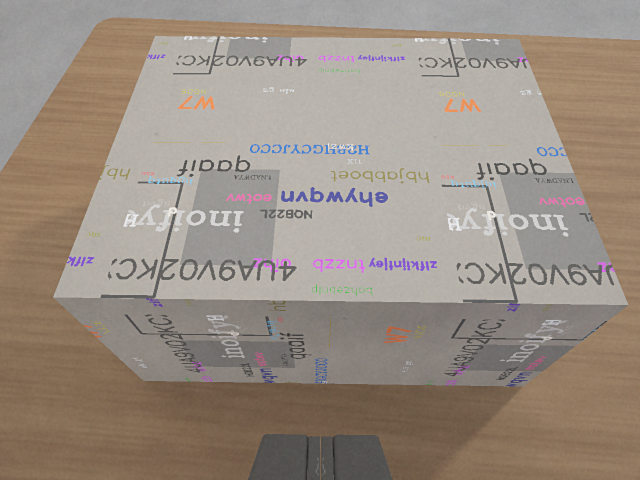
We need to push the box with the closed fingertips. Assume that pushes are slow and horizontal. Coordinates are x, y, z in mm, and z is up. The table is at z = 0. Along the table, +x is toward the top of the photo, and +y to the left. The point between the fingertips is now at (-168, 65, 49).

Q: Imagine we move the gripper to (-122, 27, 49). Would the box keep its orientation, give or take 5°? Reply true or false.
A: false

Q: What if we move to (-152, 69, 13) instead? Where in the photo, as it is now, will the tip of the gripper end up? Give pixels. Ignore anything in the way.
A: (305, 420)

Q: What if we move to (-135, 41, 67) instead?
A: (437, 274)
